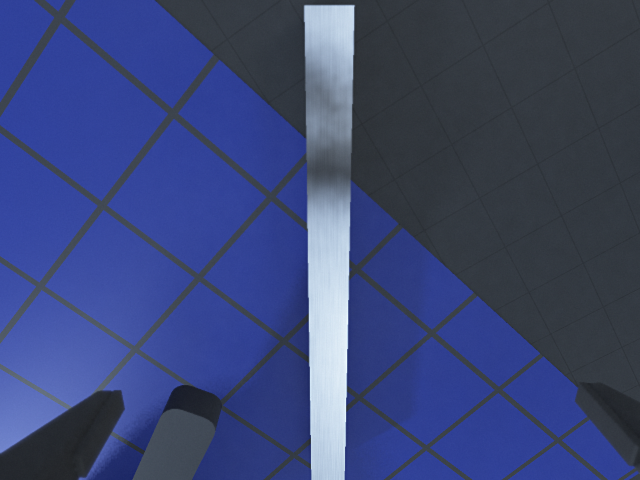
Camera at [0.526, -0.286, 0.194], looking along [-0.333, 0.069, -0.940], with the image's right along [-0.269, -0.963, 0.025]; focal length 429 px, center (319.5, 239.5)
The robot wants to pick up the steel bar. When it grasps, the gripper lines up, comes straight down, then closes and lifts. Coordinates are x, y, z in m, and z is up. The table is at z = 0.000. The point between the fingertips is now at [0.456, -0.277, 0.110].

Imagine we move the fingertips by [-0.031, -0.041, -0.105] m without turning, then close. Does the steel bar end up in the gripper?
No

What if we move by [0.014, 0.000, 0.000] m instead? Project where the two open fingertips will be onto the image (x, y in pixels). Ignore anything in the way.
[98, 351] and [571, 345]
